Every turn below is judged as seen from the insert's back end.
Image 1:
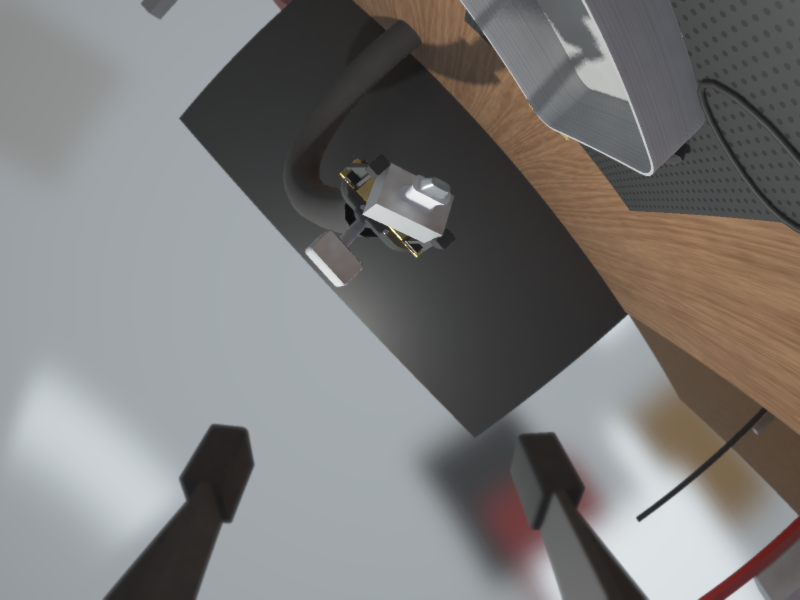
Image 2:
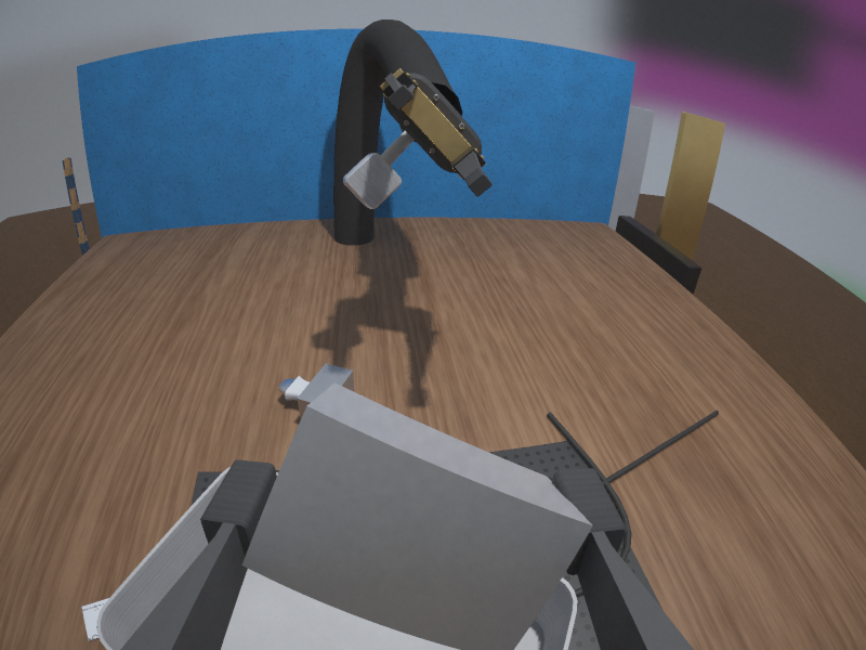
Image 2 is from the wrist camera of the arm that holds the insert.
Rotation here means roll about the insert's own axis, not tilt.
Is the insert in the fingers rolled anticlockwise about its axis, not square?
no

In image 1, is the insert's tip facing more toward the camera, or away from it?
toward
